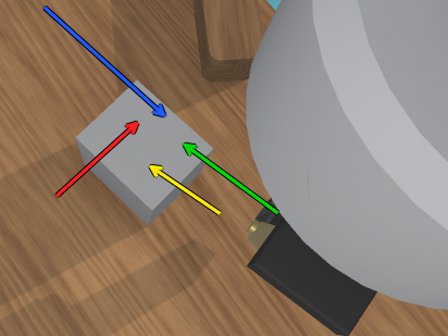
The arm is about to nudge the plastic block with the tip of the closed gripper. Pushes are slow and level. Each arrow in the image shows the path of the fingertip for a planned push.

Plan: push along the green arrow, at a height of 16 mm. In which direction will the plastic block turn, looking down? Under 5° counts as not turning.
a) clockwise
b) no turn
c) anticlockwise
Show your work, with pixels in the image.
The push goes from (276, 212) to (185, 145).
In the image, it goes mostly left.
The center of mass is at (143, 157).
The push's line passes above the center of mass.
Pushing left, above the center of mass, turns it counterclockwise.
Answer: c
